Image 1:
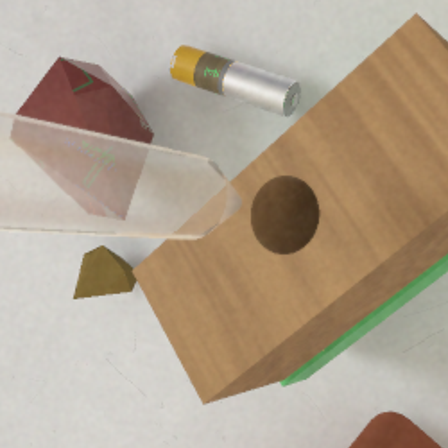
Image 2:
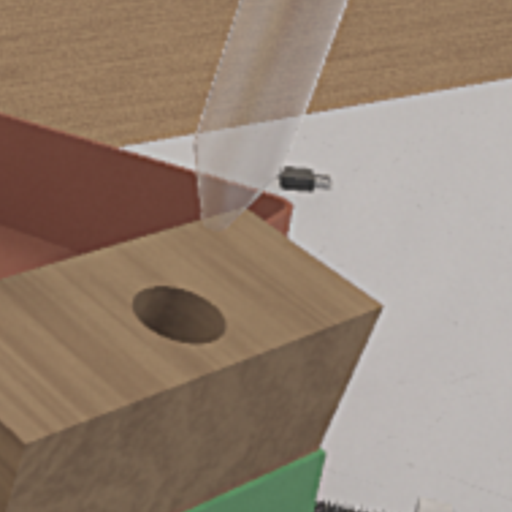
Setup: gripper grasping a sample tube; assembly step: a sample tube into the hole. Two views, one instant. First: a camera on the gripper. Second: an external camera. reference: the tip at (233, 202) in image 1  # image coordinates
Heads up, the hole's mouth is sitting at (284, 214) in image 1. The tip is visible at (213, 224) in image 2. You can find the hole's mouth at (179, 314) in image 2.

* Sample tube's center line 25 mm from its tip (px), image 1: (163, 193)
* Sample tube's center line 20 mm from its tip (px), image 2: (245, 135)
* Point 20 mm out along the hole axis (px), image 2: (207, 233)
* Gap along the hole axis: 23.1 mm
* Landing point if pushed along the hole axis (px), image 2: (181, 318)
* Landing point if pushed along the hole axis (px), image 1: (283, 208)
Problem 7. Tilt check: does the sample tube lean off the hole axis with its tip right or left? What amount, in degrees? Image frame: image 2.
0°
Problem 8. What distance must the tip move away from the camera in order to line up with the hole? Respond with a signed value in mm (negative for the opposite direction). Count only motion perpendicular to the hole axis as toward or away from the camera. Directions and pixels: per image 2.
1.4
